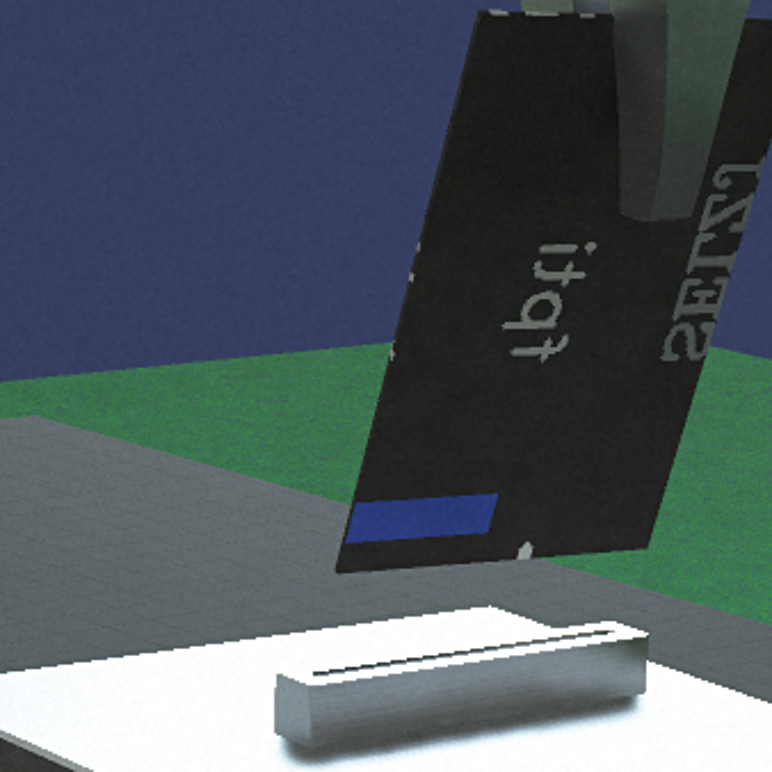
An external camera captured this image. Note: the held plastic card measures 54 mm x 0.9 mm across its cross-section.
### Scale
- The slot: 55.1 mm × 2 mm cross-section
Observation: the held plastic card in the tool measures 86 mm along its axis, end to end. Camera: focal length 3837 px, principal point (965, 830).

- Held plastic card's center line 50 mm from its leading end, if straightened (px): (509, 216)
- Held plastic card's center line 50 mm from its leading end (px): (581, 254)
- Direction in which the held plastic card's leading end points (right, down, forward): [-0.30, 0.82, 0.49]
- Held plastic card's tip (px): (495, 560)
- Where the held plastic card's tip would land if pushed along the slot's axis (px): (491, 660)

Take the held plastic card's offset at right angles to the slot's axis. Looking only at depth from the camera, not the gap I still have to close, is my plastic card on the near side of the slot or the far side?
It's on the near side.

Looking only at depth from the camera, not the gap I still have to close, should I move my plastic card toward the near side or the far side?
Toward the far side.
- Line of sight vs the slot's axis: 76°
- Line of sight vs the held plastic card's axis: 62°
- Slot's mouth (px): (468, 652)
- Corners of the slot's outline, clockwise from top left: (312, 672), (606, 629), (614, 632), (320, 676)

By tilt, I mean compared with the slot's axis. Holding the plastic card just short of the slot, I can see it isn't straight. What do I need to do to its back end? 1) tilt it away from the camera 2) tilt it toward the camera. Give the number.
1

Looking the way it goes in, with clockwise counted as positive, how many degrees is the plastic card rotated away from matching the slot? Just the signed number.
+4

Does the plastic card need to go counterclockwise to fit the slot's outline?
Yes

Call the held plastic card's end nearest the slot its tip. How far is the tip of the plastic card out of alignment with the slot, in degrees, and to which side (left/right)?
12 degrees, left

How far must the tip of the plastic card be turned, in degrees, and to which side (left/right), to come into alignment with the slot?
12 degrees, right
